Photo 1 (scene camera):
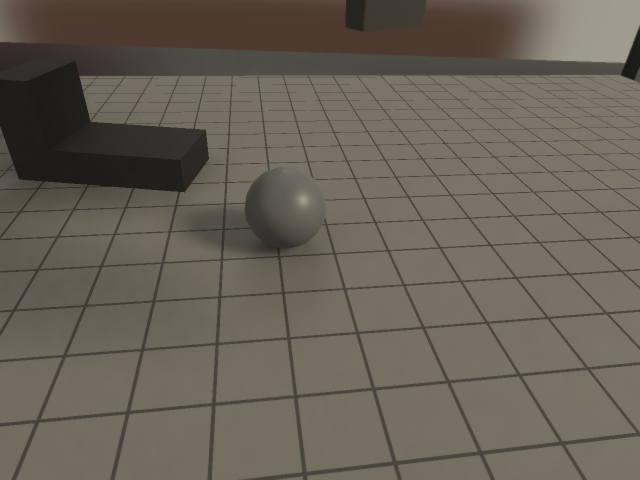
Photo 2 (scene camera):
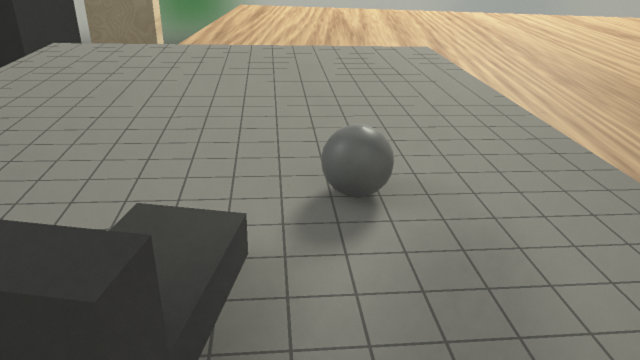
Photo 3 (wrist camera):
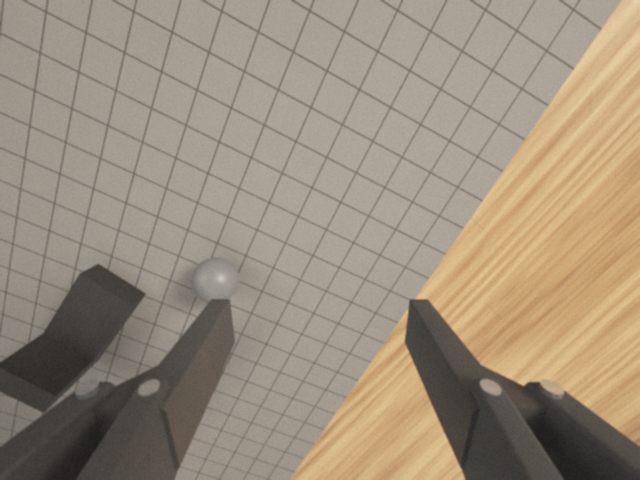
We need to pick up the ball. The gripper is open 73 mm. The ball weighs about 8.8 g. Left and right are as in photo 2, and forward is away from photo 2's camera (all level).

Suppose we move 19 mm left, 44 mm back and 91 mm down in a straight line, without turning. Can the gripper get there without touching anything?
No
